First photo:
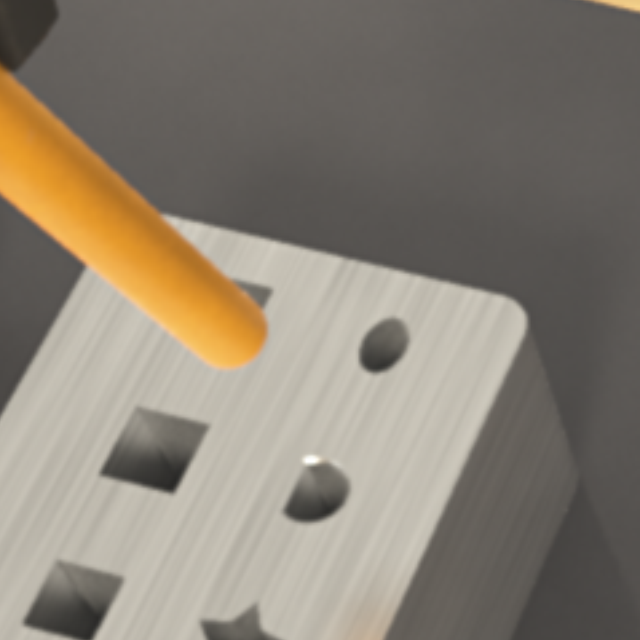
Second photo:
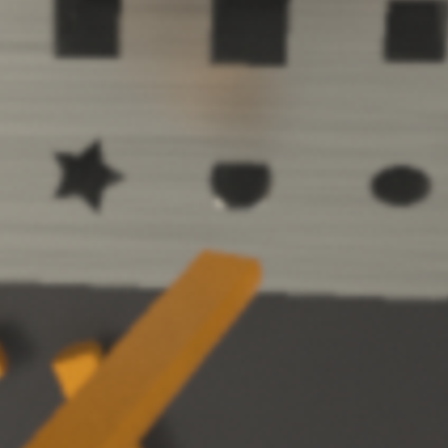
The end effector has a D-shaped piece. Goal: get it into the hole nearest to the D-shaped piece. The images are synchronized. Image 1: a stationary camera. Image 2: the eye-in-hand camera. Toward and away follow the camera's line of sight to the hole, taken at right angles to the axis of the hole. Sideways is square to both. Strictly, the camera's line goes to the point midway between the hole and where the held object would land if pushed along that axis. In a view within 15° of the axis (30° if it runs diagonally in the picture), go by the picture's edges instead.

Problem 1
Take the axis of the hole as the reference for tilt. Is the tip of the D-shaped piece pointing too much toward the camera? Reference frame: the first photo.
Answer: No
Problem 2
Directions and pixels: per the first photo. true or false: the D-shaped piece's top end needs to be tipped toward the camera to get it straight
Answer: false
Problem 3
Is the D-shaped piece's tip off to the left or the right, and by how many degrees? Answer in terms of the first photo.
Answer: The right, 10°
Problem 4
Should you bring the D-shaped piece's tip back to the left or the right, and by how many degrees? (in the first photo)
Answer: The left, 10°
